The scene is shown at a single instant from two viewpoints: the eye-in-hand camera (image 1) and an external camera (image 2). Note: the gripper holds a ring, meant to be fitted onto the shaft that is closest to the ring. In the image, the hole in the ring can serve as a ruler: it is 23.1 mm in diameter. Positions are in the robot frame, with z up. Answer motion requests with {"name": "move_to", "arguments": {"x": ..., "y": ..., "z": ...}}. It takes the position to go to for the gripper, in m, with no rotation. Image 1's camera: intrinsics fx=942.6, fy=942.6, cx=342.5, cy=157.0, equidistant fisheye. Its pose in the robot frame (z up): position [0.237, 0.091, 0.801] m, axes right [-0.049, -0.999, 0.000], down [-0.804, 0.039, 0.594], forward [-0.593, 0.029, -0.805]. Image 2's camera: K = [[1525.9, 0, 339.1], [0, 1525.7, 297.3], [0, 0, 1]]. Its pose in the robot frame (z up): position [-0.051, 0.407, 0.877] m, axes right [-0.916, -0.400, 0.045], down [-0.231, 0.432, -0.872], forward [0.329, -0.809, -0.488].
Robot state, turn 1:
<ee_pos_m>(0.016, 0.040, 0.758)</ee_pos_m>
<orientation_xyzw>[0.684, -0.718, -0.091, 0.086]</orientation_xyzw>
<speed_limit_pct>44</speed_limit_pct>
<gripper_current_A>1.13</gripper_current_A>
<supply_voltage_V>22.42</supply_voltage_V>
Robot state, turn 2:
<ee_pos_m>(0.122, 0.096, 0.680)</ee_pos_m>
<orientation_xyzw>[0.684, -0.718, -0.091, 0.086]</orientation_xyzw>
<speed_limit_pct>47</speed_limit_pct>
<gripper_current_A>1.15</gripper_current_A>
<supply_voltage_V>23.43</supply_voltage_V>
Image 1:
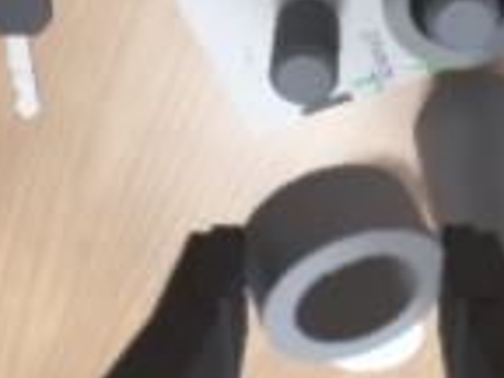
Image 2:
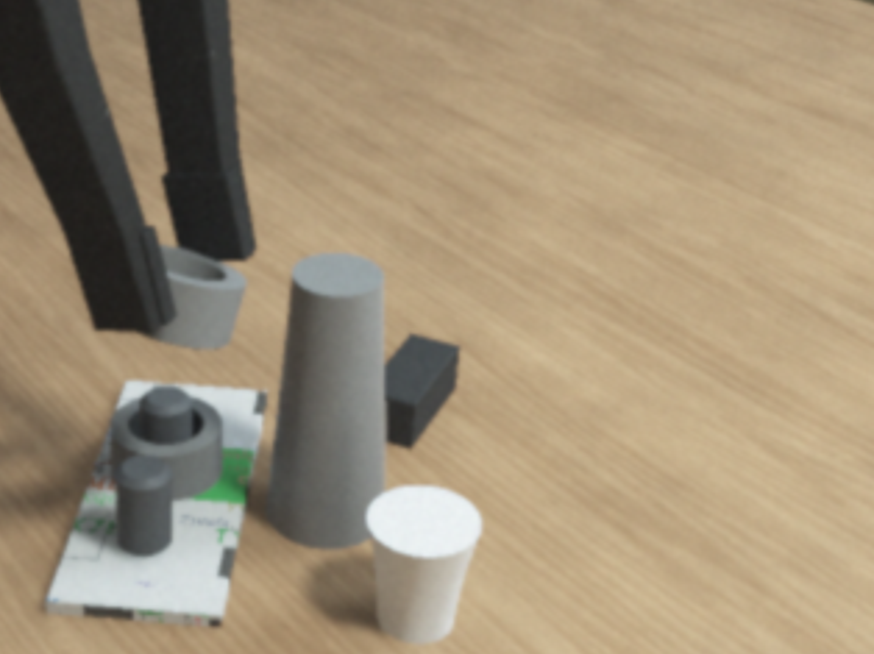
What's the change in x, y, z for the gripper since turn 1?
(0.106, 0.056, -0.078)
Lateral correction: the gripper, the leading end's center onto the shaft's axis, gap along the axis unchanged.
{"name": "move_to", "arguments": {"x": 0.127, "y": 0.101, "z": 0.680}}
